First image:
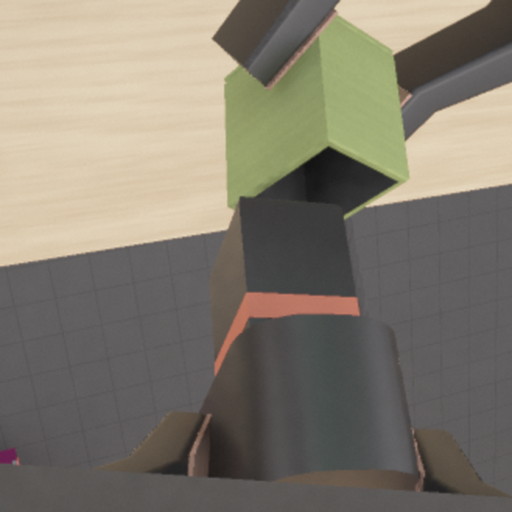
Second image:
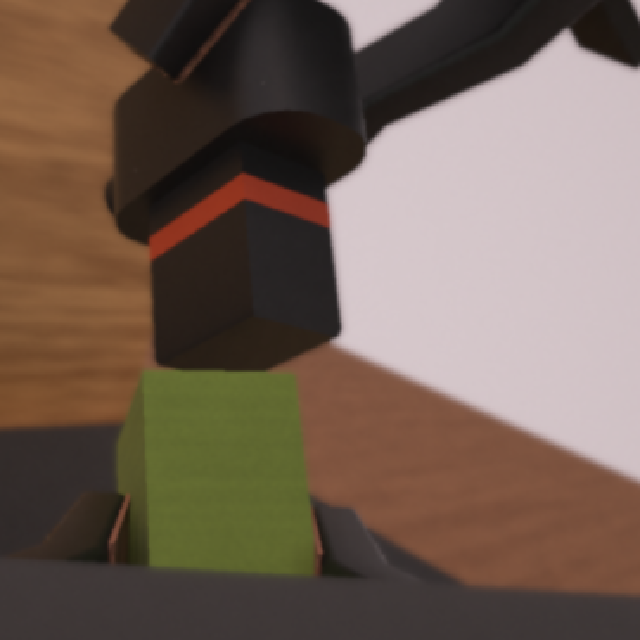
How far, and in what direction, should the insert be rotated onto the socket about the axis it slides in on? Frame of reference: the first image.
26 degrees clockwise
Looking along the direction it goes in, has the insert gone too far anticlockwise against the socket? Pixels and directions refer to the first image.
Yes
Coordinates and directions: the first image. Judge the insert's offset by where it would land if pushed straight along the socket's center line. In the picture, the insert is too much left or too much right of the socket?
Too much left
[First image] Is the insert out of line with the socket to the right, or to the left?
left
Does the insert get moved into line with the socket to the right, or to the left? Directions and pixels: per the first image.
right
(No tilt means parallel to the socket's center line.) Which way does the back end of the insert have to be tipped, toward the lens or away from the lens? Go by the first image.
Away from the lens
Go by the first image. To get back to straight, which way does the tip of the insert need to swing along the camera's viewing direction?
Toward the camera
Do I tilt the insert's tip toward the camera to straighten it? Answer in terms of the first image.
Yes.
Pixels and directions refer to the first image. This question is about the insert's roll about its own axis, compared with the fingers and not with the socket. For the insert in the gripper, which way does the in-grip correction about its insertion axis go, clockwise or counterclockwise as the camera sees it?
counterclockwise
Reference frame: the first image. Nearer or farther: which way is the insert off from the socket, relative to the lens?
Nearer
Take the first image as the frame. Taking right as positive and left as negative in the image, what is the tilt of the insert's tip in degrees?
-3°
